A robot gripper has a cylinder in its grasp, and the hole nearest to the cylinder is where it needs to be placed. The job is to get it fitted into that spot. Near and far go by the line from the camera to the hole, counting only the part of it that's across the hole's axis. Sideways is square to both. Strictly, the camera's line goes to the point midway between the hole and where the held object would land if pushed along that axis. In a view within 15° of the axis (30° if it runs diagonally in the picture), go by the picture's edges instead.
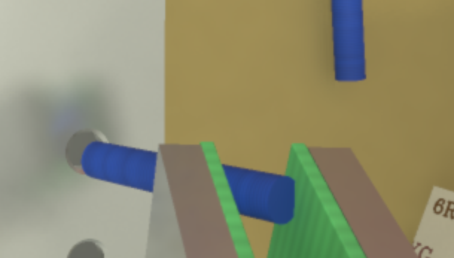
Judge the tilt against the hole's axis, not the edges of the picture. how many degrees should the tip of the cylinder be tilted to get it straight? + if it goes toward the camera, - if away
-15.0°
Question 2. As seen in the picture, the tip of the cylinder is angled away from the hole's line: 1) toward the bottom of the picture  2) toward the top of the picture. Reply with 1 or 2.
1
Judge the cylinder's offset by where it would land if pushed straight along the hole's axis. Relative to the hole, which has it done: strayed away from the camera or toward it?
toward
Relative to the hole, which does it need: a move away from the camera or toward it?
away
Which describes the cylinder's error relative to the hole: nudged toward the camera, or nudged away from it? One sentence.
It's nudged toward the camera.
